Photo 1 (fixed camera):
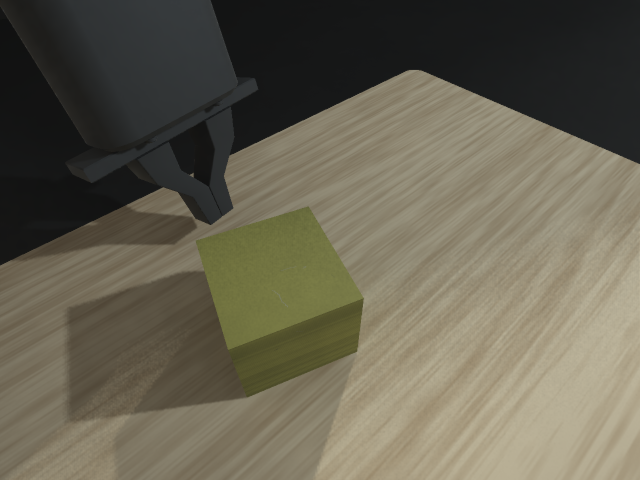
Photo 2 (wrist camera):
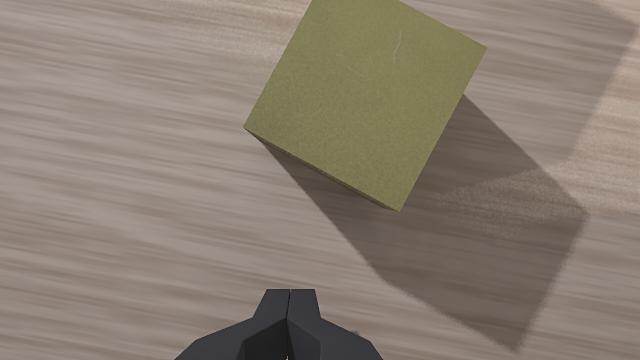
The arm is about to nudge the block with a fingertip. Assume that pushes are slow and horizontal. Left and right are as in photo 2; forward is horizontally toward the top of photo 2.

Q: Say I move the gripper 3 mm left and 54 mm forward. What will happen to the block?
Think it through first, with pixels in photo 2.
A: The push goes from [290, 308] to [283, 134].
In photo 2, it goes mostly up.
The center of mass is at [359, 101]. Projected to the push's height, it's at [358, 105].
The push's line passes left of the center of mass.
Pushing up, left of the center of mass, turns it clockwise.
Answer: It slides, and turns clockwise by about 15° (seen from above).

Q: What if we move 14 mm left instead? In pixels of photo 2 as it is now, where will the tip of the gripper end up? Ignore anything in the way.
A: [246, 308]
